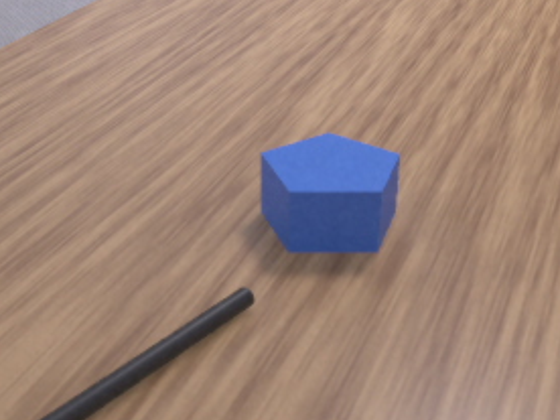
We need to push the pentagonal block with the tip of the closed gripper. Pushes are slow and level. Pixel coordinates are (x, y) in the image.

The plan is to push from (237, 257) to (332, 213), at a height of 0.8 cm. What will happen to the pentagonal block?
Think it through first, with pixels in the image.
In the image, it goes mostly right.
The center of mass is at (331, 193). Projected to the push's height, it's at (330, 200).
The push's line passes below the center of mass.
Pushing right, below the center of mass, turns it counterclockwise.
Answer: It slides, and turns counterclockwise by about 15° (seen from above).
